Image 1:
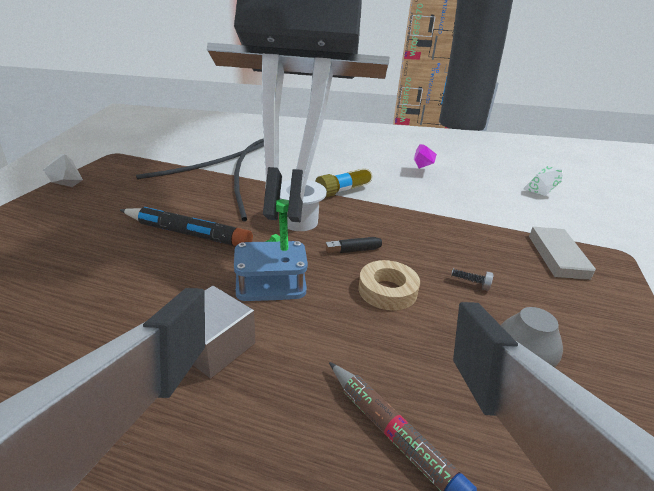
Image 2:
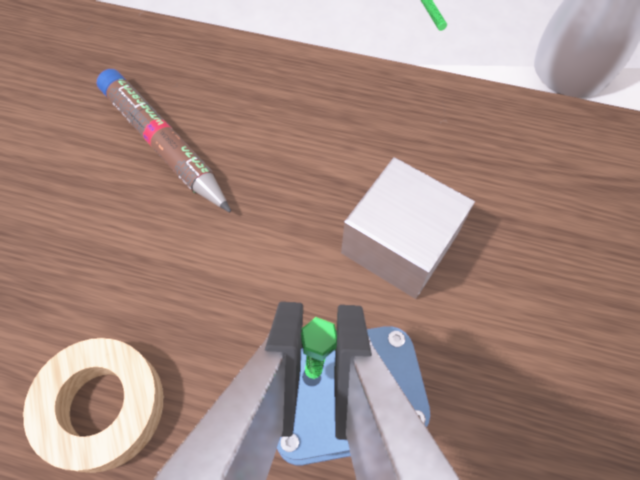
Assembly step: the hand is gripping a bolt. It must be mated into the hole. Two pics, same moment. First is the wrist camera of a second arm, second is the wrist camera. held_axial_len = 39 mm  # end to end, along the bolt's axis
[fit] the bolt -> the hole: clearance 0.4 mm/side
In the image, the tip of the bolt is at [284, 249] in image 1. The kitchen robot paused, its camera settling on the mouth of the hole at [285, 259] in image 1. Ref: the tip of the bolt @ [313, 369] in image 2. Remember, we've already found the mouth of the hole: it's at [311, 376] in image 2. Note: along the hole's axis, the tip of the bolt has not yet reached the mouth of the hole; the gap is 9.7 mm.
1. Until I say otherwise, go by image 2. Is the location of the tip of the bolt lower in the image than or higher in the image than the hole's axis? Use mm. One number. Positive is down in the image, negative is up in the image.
0

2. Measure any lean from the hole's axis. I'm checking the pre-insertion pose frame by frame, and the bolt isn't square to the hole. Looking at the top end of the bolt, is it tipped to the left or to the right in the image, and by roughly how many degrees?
To the right, about 2.2°

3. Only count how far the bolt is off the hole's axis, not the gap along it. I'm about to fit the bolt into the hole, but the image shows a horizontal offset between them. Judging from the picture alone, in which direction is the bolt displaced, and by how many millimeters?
Right, 1 mm.
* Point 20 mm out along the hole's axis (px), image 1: [285, 237]
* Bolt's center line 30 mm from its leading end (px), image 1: [283, 212]
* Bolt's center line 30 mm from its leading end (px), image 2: [317, 344]
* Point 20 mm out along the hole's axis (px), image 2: [311, 362]
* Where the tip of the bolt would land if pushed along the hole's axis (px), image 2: [313, 376]
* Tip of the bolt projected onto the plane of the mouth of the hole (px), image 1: [284, 259]
